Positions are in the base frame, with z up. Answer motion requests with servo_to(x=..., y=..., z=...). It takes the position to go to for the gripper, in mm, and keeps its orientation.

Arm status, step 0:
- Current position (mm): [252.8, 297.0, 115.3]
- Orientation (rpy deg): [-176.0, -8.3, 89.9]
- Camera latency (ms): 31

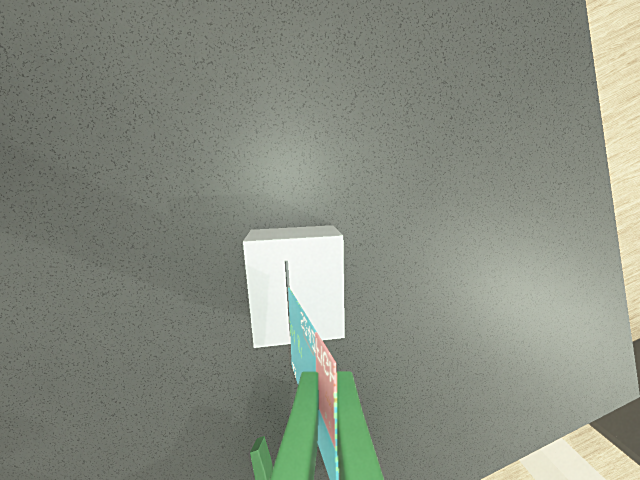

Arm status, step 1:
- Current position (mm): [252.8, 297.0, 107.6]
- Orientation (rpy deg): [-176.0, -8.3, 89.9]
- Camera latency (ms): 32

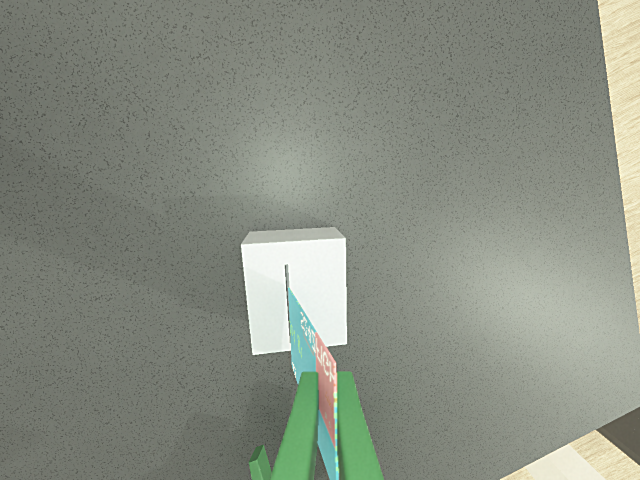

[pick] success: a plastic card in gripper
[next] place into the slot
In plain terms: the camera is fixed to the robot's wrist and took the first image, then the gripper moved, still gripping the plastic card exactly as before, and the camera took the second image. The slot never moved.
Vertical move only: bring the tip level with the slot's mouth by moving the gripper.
servo_to(x=252.8, y=297.0, z=104.2)
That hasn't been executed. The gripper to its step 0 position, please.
servo_to(x=252.8, y=297.0, z=115.3)
